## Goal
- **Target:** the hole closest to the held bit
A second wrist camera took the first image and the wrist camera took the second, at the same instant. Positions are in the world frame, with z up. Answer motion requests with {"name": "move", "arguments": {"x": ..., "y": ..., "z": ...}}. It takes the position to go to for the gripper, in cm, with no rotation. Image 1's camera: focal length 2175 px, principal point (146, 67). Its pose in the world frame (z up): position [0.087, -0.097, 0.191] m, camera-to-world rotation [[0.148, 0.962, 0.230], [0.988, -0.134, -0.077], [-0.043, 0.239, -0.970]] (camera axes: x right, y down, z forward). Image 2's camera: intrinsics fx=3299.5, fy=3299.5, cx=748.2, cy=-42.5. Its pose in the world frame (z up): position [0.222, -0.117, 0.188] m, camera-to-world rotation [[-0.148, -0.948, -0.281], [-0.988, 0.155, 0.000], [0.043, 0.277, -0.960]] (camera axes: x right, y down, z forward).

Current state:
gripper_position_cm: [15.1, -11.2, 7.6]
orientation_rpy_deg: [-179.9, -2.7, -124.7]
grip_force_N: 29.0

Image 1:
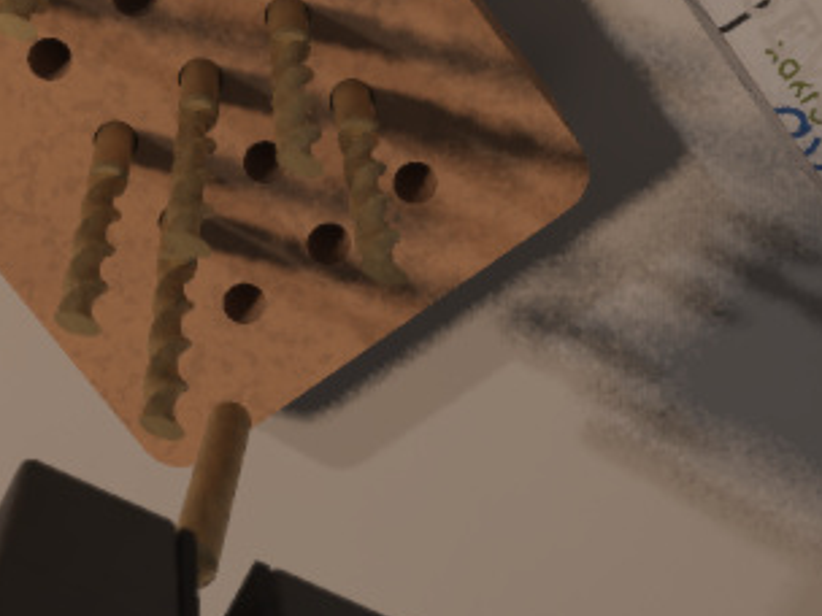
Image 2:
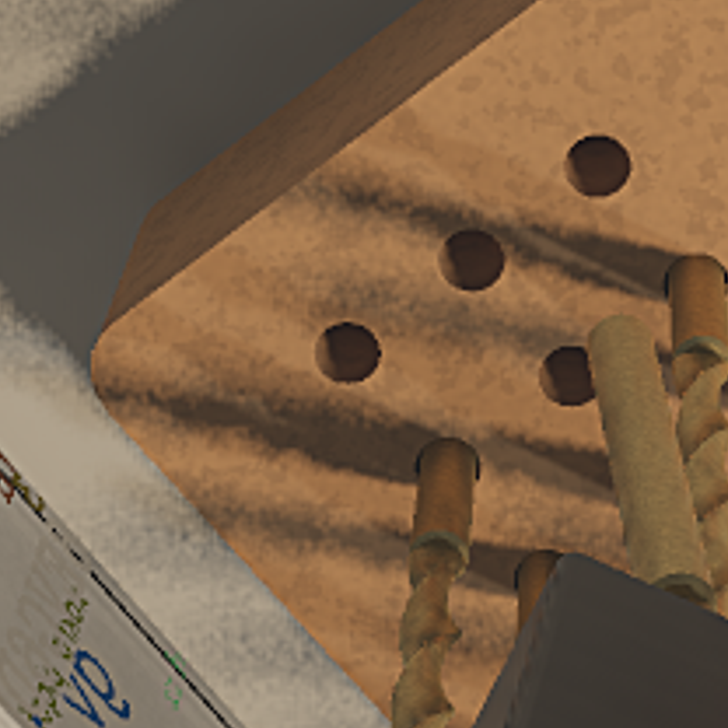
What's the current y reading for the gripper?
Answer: -11.2 cm
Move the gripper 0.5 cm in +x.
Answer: {"name": "move", "arguments": {"x": 15.6, "y": -11.2, "z": 7.6}}
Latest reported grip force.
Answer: 29.0 N
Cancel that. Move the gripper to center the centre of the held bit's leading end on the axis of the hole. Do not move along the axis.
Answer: {"name": "move", "arguments": {"x": 15.1, "y": -11.1, "z": 7.6}}
